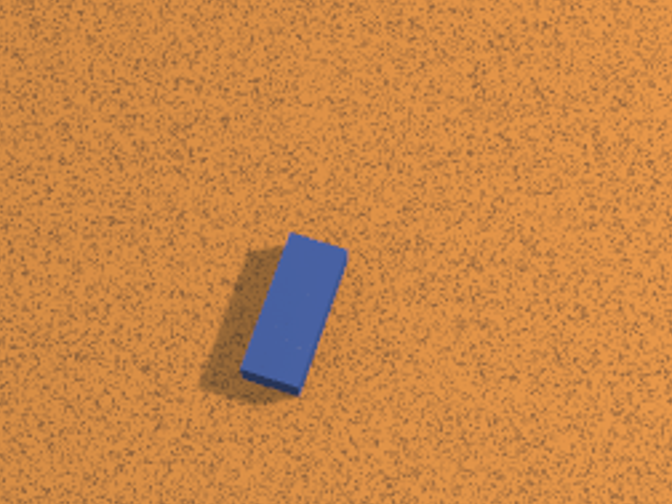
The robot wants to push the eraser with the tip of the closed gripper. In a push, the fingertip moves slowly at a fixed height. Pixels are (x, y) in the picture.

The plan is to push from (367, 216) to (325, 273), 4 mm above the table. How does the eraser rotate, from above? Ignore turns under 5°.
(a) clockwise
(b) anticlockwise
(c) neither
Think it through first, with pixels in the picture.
In the picture, it goes mostly down.
The center of mass is at (294, 314).
The push's line passes through the center of mass.
Pushing down, through the center of mass, slides it with almost no turn.
Answer: c
